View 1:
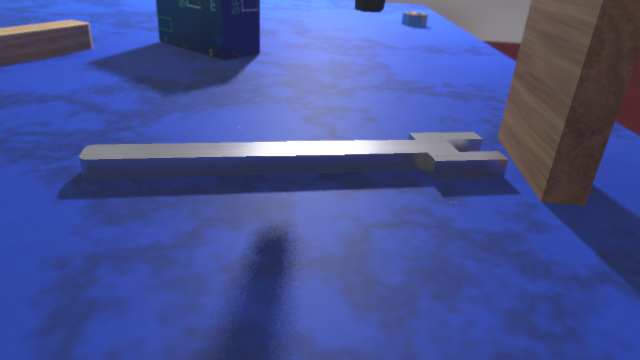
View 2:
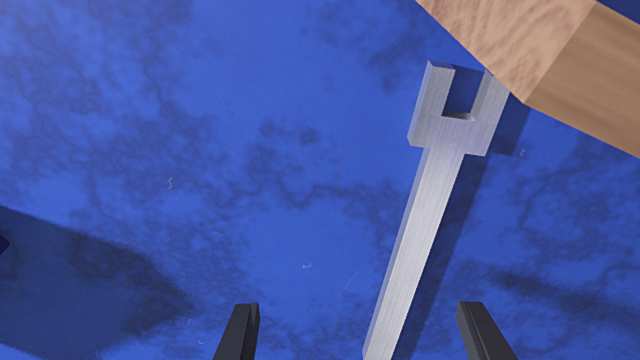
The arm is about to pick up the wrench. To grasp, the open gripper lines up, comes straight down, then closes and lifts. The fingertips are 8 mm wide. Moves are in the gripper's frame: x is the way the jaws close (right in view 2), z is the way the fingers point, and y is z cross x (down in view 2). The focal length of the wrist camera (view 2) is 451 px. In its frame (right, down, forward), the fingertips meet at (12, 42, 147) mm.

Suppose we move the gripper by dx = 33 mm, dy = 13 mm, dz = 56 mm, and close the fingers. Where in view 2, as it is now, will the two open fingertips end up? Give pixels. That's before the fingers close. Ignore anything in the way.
(350, 235) and (493, 233)

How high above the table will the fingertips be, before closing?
5 mm

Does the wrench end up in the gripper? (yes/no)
yes

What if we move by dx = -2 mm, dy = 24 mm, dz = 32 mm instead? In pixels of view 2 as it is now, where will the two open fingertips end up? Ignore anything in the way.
(268, 292) and (422, 290)

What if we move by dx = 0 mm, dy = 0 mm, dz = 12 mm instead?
(263, 283) and (447, 281)

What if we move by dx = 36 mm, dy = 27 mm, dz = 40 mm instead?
(360, 283) and (509, 282)

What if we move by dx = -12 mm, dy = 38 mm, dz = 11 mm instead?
(239, 359) and (403, 358)

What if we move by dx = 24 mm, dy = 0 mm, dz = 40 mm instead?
(330, 234) and (490, 232)

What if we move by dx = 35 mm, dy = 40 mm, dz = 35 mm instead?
(356, 314) and (503, 313)

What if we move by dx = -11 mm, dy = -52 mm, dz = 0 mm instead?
(201, 172) and (441, 169)
